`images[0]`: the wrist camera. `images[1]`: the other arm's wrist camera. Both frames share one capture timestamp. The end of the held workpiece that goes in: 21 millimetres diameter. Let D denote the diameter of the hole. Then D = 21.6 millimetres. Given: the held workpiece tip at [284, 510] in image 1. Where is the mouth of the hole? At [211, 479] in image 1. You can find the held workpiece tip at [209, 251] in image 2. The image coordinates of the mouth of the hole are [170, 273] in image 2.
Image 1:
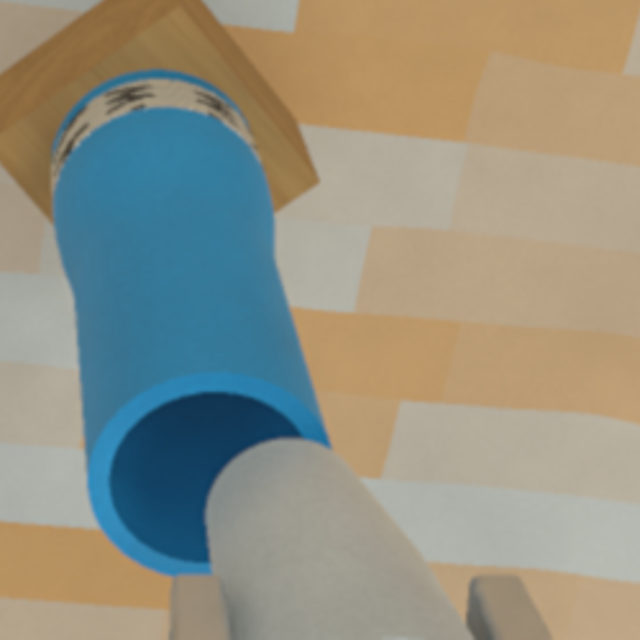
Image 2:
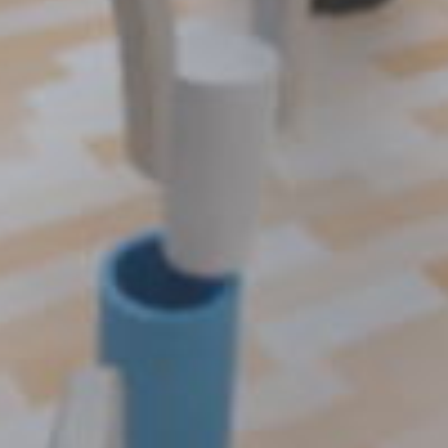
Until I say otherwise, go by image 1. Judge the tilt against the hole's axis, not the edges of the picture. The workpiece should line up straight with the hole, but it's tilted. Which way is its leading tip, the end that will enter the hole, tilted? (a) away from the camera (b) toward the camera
a

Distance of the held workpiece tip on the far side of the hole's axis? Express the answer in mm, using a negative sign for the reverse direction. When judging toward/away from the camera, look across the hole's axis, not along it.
+3

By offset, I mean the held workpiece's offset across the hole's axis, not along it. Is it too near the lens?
No

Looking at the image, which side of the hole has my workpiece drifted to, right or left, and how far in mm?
Right, 7 mm
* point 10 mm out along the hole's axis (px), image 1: [222, 539]
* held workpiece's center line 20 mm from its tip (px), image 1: [331, 622]
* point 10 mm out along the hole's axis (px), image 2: [172, 228]
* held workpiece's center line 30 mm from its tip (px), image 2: [215, 101]
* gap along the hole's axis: 3 mm
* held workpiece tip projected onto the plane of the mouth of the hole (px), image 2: [209, 264]
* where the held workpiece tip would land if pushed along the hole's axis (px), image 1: [280, 493]
